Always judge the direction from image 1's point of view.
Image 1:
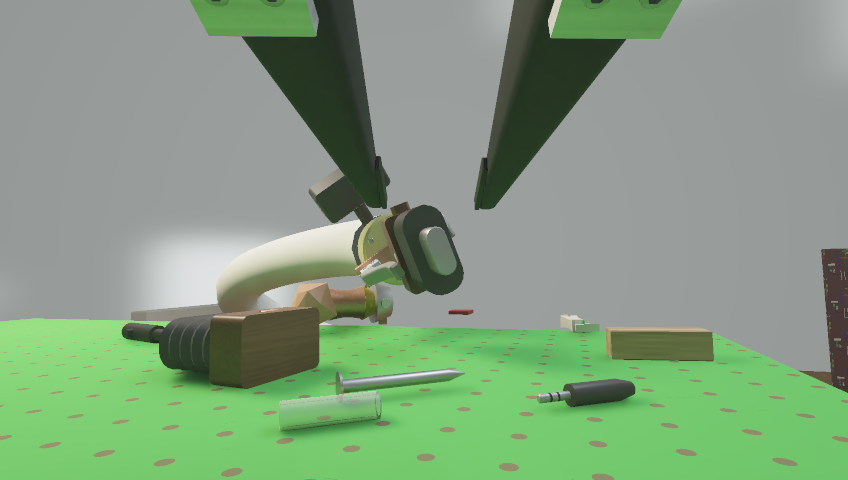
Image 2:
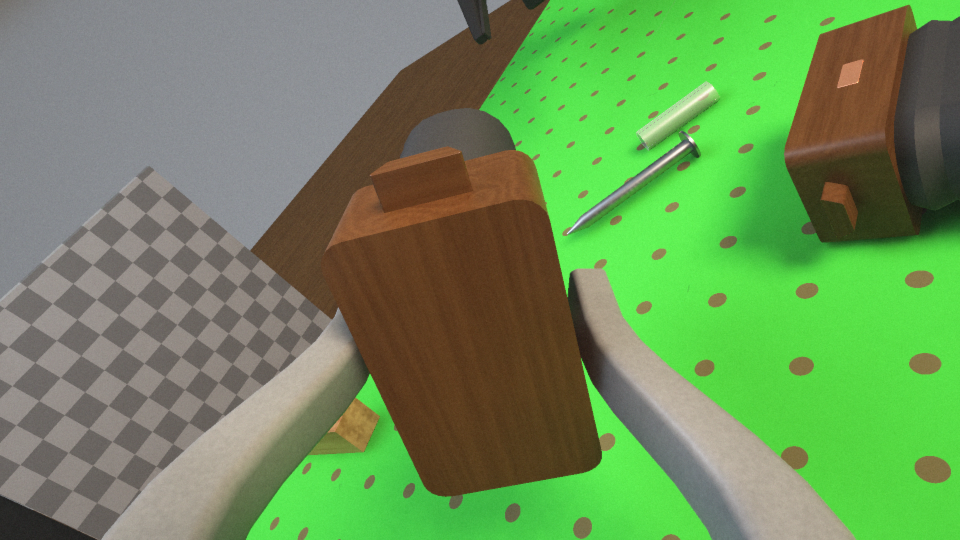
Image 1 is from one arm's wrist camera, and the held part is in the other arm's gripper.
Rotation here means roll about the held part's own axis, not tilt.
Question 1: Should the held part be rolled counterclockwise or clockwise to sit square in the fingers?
Counterclockwise
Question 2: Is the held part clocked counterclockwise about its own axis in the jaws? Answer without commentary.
No
